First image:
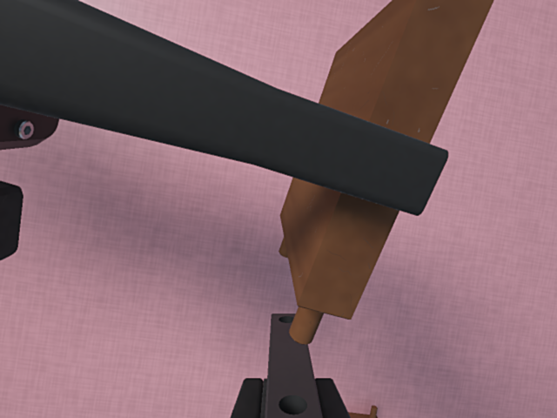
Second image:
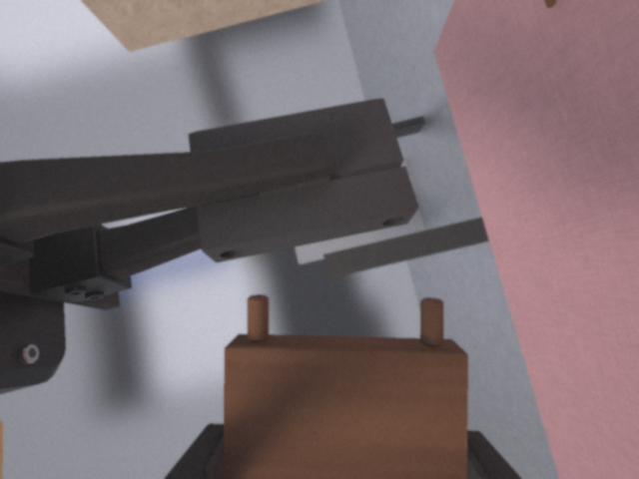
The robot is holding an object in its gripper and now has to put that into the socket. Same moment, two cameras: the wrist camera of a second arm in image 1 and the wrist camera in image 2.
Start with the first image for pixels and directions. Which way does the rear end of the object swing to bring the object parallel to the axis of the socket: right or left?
left

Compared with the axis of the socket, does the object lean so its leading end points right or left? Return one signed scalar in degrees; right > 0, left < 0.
-19

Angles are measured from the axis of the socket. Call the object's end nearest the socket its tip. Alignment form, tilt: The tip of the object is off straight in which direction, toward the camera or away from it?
The tip is off straight by 12° away from the camera.

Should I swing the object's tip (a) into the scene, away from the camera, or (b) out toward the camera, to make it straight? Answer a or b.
b

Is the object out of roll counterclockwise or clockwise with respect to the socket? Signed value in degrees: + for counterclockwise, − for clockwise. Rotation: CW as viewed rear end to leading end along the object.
5

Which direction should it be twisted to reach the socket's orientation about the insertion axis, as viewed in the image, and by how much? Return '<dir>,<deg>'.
clockwise,5

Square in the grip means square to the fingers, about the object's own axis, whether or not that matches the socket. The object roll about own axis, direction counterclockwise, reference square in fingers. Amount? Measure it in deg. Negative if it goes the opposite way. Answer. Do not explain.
1

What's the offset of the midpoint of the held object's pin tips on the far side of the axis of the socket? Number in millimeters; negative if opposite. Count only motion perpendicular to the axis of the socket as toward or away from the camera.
4

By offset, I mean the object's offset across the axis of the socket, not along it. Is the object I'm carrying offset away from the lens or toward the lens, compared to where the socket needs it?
It's offset away from the lens.
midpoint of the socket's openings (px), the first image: (289, 351)
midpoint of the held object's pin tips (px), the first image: (290, 286)
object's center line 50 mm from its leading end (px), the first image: (367, 84)
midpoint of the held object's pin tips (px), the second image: (343, 297)
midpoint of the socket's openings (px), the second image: (313, 237)
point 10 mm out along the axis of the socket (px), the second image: (322, 279)
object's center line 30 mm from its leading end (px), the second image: (342, 434)
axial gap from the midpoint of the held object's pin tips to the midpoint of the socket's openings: 15 mm
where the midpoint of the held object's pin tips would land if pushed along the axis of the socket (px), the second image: (329, 234)
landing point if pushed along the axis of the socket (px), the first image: (290, 343)

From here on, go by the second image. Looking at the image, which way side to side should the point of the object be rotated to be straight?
Left
